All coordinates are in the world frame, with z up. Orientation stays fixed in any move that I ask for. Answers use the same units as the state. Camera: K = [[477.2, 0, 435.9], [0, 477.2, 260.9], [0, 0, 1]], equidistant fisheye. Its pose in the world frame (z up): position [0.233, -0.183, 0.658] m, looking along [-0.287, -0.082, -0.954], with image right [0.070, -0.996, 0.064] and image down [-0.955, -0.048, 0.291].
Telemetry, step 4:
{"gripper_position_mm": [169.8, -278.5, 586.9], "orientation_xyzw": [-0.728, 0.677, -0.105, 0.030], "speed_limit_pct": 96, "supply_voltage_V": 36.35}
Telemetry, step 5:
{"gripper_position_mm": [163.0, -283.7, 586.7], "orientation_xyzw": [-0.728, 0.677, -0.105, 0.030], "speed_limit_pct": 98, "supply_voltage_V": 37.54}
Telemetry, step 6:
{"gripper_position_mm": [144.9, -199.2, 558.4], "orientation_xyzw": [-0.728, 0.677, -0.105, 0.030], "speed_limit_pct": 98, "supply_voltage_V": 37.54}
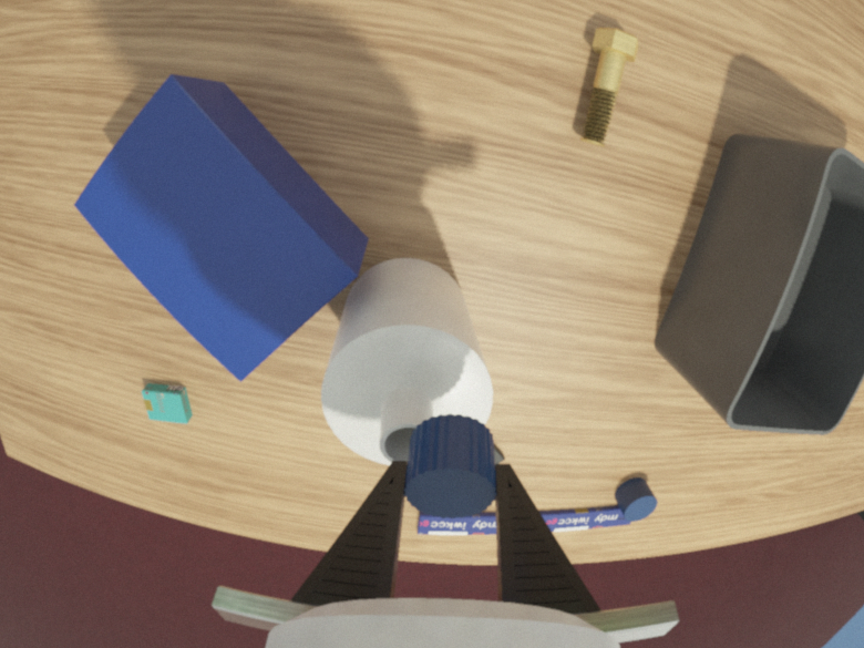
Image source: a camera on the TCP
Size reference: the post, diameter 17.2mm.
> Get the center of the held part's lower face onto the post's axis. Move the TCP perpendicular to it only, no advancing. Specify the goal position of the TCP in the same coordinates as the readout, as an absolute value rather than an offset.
[139.9, -186.9, 558.4]
